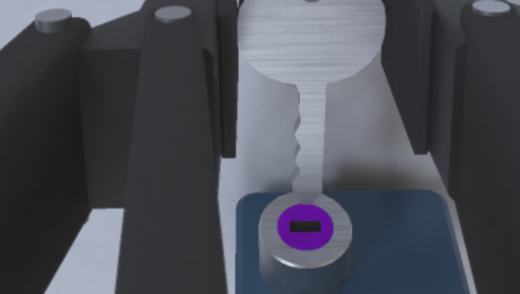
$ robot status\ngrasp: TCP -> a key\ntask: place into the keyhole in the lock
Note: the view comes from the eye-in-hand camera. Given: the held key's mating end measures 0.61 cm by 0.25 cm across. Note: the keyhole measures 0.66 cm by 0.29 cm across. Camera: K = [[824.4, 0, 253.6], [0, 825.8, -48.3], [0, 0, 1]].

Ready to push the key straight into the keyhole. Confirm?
Yes. It's lined up and straight, so guide it straight in.
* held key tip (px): (305,199)
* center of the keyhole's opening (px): (305,226)
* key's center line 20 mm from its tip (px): (307,130)
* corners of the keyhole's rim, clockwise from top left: (289,221), (320,220), (321,232), (290,232)
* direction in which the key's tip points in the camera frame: [0.02, 0.83, 0.55]
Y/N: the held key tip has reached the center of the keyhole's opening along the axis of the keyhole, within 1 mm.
no
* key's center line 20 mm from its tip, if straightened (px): (307,130)
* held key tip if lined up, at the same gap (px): (306,199)
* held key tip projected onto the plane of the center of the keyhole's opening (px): (305,226)
